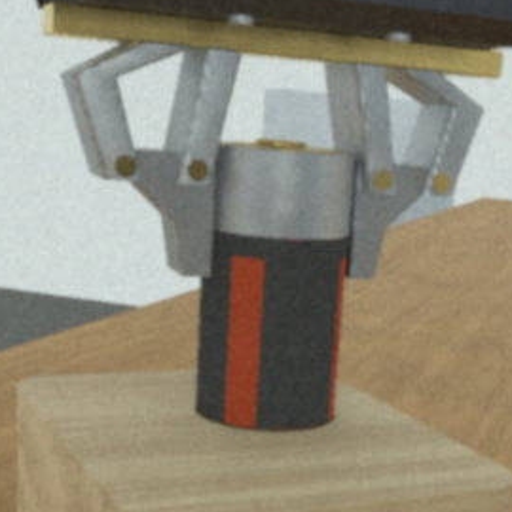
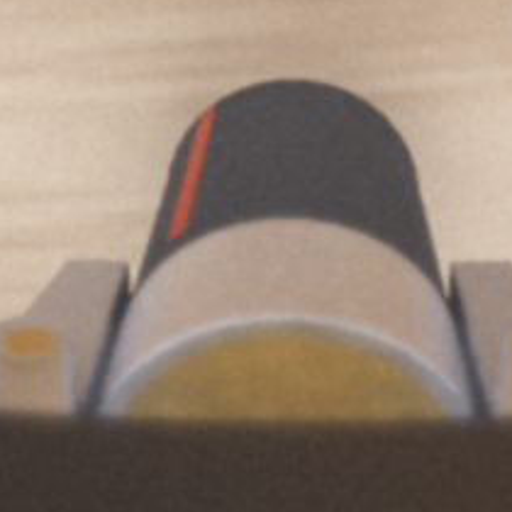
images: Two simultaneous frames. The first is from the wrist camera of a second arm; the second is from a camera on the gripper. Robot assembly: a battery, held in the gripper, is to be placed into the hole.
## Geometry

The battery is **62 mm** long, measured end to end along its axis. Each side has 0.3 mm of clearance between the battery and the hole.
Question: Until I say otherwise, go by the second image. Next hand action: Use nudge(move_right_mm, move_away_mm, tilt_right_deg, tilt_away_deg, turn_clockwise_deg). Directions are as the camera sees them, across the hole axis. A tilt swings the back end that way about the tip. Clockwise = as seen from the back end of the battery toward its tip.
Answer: nudge(0.0, 0.2, 0, 0, 0)

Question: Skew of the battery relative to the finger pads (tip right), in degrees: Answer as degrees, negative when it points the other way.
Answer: 0
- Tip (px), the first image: (265, 410)
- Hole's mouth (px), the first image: (265, 411)
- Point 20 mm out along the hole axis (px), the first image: (270, 328)
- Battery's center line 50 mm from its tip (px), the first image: (277, 196)
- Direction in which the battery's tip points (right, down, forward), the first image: [-0.08, 0.95, 0.29]
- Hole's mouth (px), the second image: (292, 199)
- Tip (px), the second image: (292, 198)
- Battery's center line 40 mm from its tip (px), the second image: (288, 357)
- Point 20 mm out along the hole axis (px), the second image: (290, 268)
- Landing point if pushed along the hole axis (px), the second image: (292, 198)
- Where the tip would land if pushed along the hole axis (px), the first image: (265, 410)
